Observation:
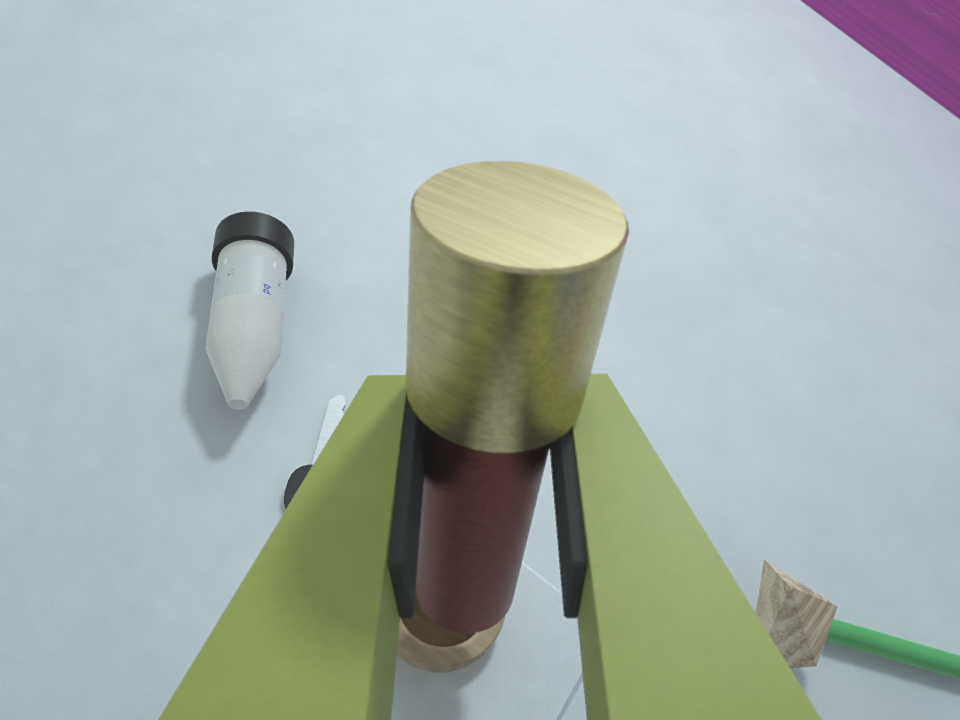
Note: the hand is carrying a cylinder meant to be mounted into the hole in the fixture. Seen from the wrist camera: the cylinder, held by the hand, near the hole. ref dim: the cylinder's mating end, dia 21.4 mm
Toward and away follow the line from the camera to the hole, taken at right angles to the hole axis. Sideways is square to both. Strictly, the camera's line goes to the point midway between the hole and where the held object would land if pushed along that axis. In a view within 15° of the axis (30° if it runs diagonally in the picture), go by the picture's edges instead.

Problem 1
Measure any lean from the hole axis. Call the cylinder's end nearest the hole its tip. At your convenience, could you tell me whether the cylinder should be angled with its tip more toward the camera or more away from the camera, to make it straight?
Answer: Away

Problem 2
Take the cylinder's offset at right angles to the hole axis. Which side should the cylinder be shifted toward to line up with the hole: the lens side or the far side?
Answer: the far side

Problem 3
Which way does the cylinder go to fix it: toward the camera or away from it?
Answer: Away from the camera, 2.0 mm.

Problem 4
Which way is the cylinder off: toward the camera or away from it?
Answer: Toward the camera, 2.0 mm.

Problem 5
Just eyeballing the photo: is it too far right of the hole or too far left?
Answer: It's too far right.

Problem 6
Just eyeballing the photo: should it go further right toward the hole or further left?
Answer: It should go further left.

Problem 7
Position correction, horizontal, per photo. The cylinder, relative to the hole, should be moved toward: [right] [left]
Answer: Left

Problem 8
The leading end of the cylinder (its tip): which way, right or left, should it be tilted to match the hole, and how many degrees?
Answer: Left, 12.0°

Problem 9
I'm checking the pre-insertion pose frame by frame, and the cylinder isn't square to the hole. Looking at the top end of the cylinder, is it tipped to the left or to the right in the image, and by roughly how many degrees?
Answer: To the left, about 12.0°
